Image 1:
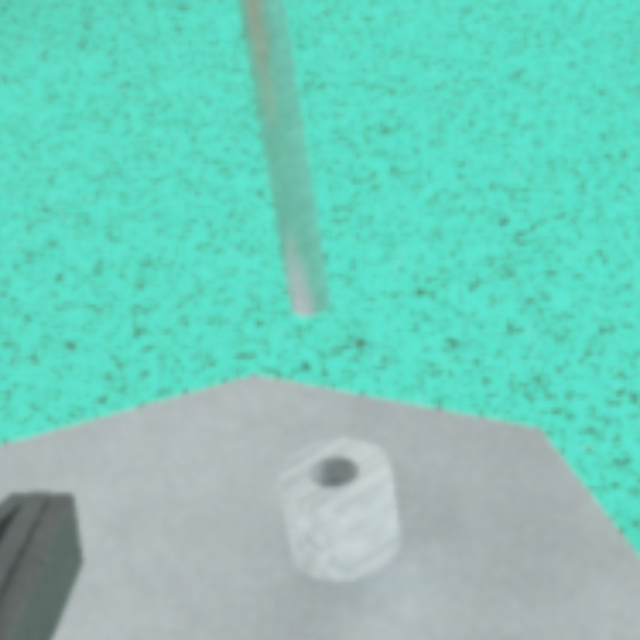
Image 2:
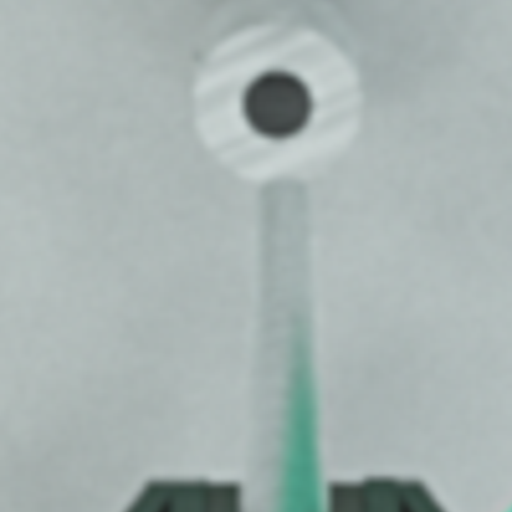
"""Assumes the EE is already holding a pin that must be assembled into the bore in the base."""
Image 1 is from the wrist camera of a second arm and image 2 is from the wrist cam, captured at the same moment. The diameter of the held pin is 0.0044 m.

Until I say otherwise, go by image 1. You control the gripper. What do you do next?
It's lined up and straight, so slide it straight in.
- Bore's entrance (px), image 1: (334, 472)
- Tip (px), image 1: (310, 305)
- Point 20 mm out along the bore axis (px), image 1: (309, 324)
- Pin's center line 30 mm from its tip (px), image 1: (265, 31)
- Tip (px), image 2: (283, 205)
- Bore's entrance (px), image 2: (277, 105)
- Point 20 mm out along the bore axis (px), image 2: (277, 194)
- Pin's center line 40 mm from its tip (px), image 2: (285, 462)
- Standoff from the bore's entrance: 0.0223 m
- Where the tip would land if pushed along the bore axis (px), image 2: (283, 105)
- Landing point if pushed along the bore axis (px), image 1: (338, 471)
